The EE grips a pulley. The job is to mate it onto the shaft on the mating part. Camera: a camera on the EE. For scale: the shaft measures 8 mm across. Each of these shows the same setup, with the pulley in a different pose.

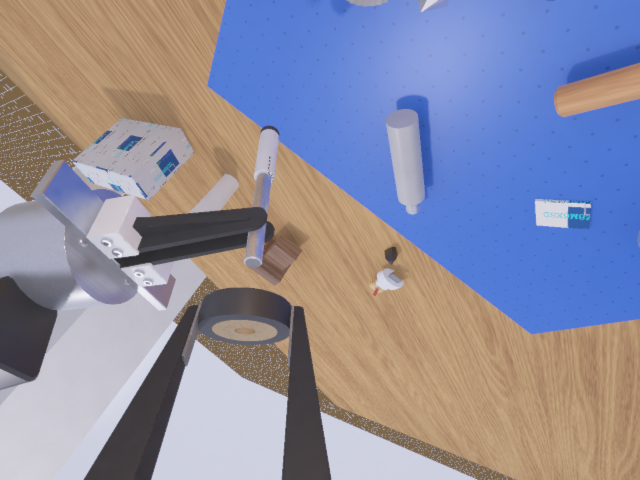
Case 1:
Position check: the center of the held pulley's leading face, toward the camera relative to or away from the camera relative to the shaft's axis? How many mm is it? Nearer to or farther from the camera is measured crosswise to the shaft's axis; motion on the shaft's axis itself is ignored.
Away, 1.5 mm
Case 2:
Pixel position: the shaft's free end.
(252, 263)

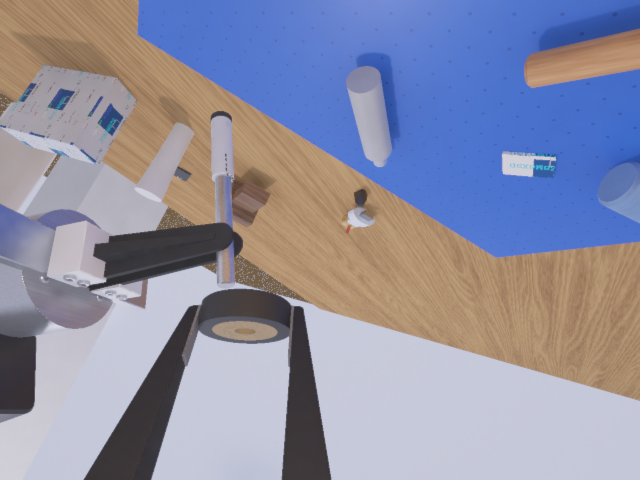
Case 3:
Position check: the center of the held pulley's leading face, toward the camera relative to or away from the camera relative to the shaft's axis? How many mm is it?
Toward, 9.6 mm
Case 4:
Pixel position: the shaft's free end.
(226, 285)

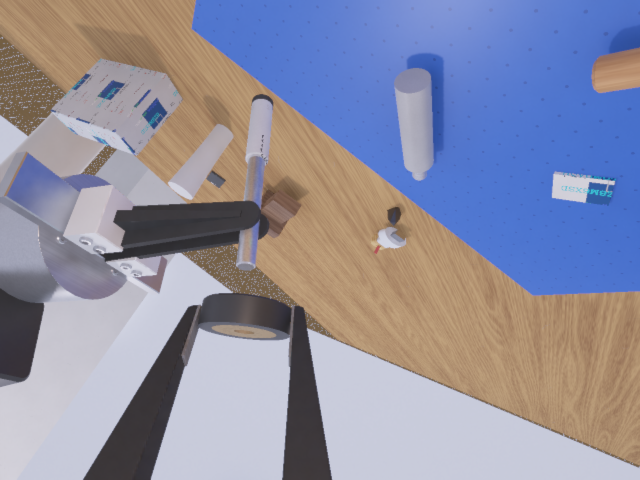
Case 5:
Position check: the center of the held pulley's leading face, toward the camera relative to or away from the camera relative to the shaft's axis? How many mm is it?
Away, 8.9 mm
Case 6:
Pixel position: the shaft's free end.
(245, 267)

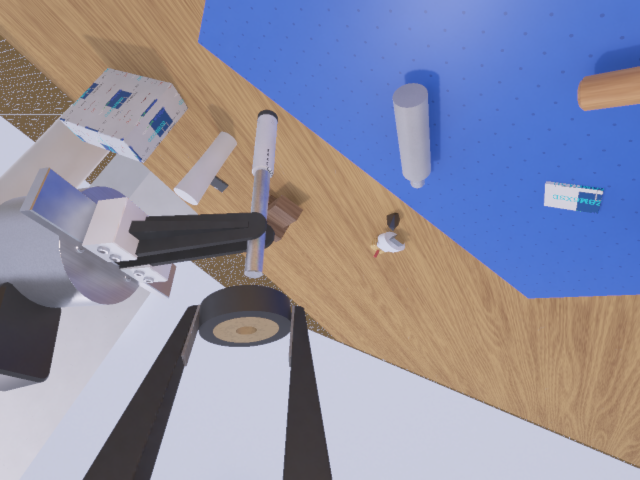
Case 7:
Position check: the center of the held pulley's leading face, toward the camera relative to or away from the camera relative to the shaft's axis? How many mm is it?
Toward, 2.1 mm
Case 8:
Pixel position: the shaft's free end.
(253, 274)

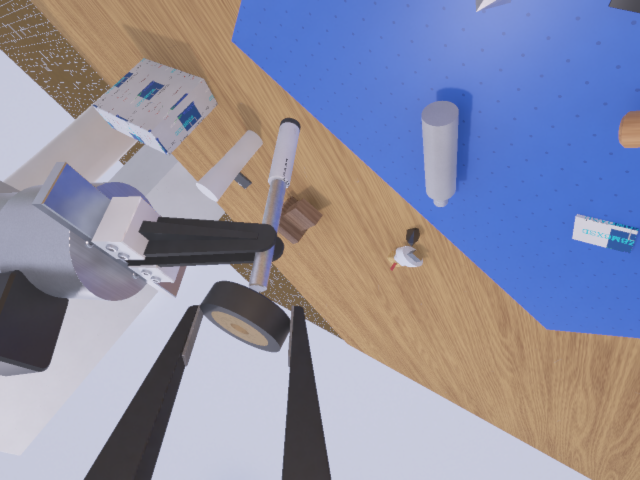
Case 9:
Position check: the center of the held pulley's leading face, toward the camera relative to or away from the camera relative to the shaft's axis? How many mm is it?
Toward, 1.3 mm
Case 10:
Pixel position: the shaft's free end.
(257, 288)

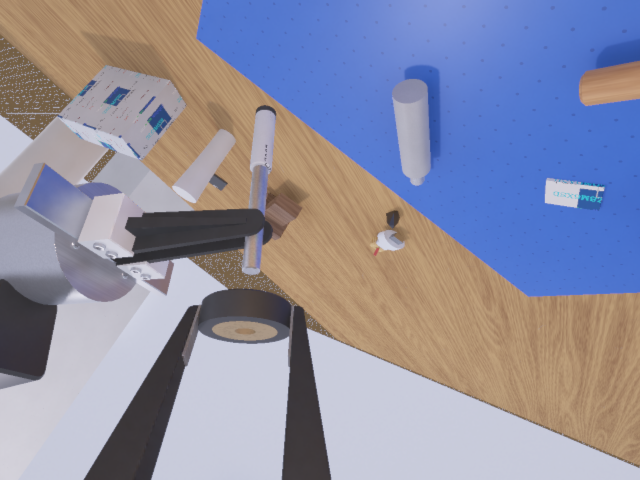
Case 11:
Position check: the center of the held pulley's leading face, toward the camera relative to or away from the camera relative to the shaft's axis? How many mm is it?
0.0 mm
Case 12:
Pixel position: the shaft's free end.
(250, 271)

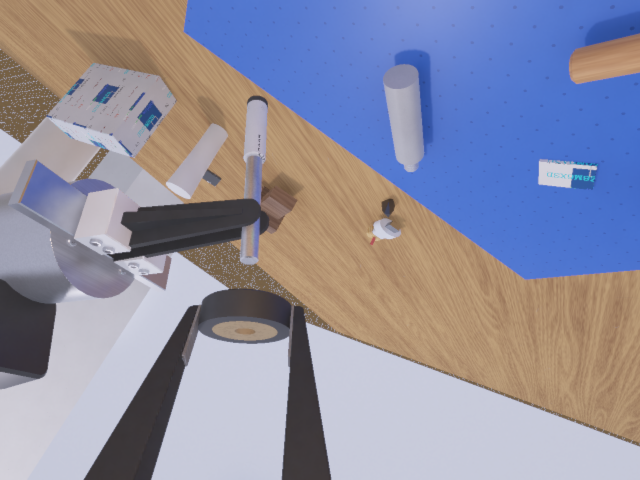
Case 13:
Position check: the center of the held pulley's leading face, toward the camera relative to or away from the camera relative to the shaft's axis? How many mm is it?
Away, 1.5 mm
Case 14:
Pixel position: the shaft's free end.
(249, 261)

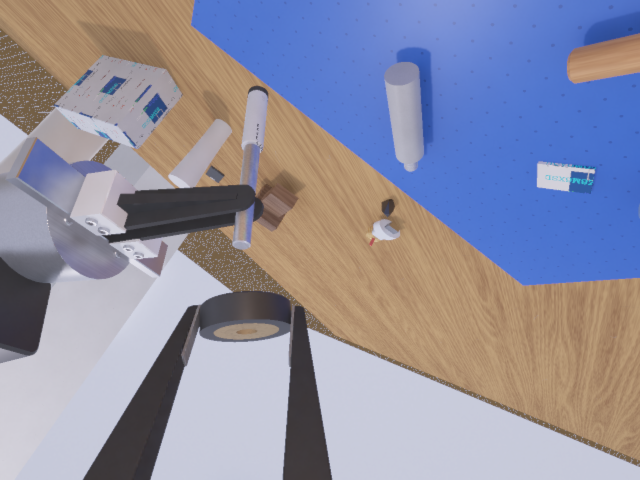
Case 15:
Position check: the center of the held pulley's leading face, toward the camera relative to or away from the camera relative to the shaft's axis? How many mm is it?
Away, 2.9 mm
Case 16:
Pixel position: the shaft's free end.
(241, 245)
